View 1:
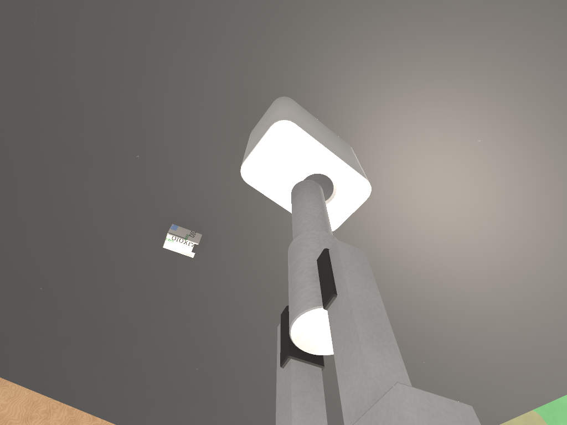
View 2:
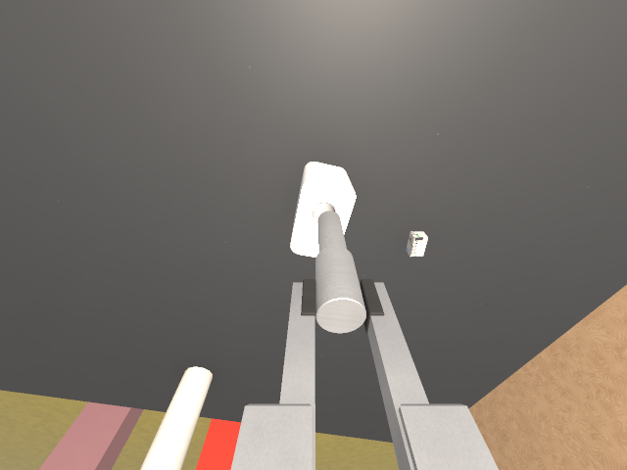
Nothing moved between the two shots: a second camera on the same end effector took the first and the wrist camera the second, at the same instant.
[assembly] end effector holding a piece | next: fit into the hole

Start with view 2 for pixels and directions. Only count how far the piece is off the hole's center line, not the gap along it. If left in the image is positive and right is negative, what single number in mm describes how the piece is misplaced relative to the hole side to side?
-4 mm

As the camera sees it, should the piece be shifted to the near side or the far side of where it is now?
the near side

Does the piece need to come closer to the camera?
Yes.
